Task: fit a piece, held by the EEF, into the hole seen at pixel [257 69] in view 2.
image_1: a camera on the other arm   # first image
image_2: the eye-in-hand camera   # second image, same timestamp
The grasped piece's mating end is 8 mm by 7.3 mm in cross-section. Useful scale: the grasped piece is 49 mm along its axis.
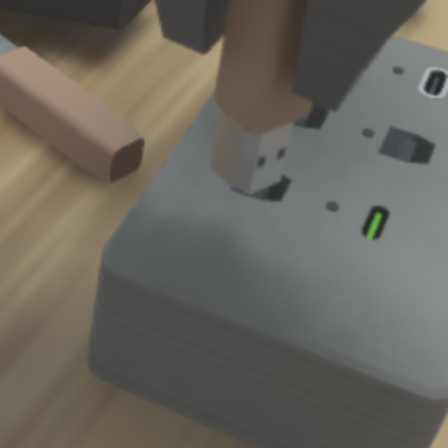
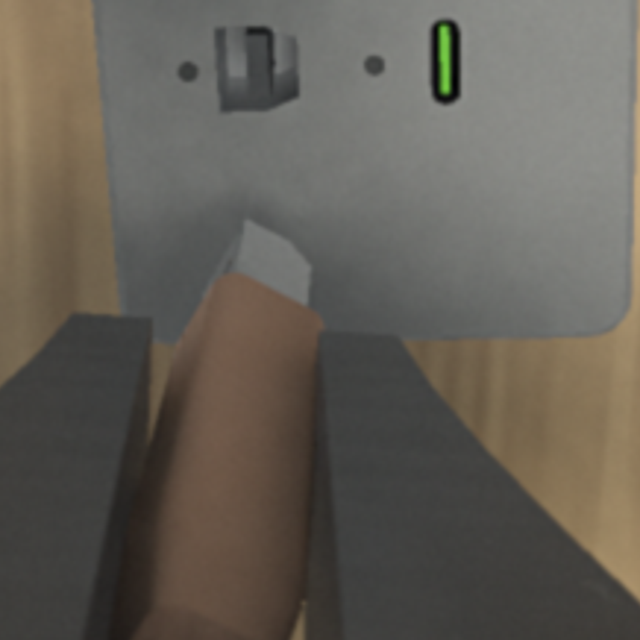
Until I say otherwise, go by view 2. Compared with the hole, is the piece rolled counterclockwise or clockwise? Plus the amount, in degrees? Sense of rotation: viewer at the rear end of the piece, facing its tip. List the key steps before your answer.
Across its tip, its midline runs from (226, 251) to (296, 288)
Matched to the hole, that would run from (221, 270) to (301, 270)
So it's rolled about 31° clockwise
So: Clockwise, 31 deg
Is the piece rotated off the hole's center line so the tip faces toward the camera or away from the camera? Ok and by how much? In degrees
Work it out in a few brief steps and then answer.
Tip at (261, 270)
30 mm back along its center line: (226, 473)
If it were straight, that would be at (238, 458)
The difference has a component of 16.3 px away from the camera
At about 12.54 px/mm, that's 16.3 / 12.54 = 1.3 mm
Its rear end leans asin(1.3 / 30) = 2° that way, so its tip points toward the camera
So: Toward, 2 deg
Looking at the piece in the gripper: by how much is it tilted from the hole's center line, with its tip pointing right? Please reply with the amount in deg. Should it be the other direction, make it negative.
1
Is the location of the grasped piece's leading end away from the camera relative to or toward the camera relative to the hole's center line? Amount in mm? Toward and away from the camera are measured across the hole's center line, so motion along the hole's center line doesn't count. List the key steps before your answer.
View 2: tip at (261, 270), hole at (257, 69)
View 1: tip at (247, 174), hole at (262, 182)
Let g be the gap along the axis, d the offset away from view 2's camera, and s the offset to the right in view 2
s ≈ 3.3 mm
In view 2 it looks 18.0 mm out along the axis: 0.29 g + 0.95 d - 0.04 s = 18.0
In view 1 it looks 0.7 mm out along the axis: 0.79 g - 0.58 d - 0.22 s = 0.7
Solving: g = 12.9 mm, d = 15.1 mm
So: Away, 15.1 mm
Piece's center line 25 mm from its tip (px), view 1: (277, 23)
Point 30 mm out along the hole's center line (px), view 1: (305, 19)
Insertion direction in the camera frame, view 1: [-0.04, 0.74, 0.67]
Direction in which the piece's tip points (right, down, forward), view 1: [0.00, 0.73, 0.69]
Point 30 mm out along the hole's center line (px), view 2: (234, 183)
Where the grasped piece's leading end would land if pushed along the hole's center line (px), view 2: (268, 215)
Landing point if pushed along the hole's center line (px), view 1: (231, 239)
